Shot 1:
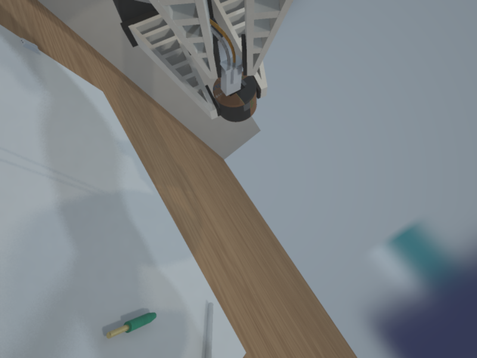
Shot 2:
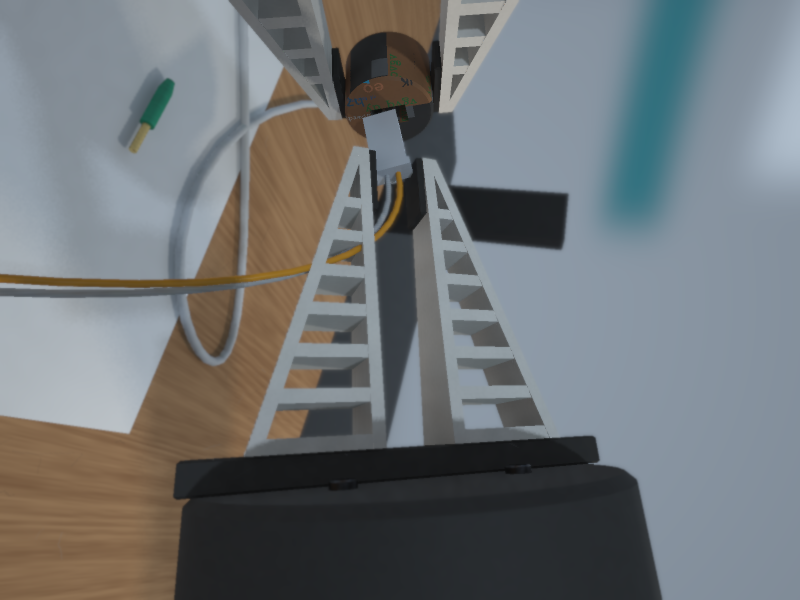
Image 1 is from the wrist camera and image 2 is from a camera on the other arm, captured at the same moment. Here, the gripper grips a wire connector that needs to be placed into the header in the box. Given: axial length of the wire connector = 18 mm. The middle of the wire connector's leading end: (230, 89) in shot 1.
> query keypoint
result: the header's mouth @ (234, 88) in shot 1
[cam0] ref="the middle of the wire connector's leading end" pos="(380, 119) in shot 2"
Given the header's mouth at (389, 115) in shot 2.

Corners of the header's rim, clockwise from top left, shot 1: (224, 88), (238, 79), (245, 87), (230, 96)
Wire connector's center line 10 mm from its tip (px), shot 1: (231, 75)
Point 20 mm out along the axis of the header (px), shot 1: (230, 60)
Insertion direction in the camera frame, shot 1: [0.08, 0.32, 0.94]
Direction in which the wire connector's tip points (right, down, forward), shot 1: [-0.05, 0.38, 0.93]
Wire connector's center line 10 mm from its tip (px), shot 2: (387, 149)
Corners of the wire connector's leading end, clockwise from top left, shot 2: (362, 117), (394, 108), (398, 122), (367, 131)
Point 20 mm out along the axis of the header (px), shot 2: (391, 177)
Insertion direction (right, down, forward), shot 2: [-0.03, -0.93, 0.35]
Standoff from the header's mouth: 1 mm
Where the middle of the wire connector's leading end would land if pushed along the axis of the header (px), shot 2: (380, 117)
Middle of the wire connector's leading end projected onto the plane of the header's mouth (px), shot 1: (230, 90)
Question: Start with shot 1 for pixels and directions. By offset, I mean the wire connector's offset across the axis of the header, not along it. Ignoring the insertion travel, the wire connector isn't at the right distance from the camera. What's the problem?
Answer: It's too close to the camera.
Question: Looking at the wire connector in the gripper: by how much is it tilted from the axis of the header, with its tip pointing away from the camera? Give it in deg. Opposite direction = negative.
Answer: -2
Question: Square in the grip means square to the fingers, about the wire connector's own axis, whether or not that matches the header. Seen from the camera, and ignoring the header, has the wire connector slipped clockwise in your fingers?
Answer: No
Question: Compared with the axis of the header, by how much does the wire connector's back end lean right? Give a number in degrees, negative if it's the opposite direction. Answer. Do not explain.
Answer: 8
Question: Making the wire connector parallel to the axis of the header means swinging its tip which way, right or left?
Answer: Right
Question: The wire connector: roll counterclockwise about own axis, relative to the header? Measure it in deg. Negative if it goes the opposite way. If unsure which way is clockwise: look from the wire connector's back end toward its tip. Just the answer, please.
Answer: 0
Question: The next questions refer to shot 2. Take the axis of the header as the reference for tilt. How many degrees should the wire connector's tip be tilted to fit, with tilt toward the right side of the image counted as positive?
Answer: 9°
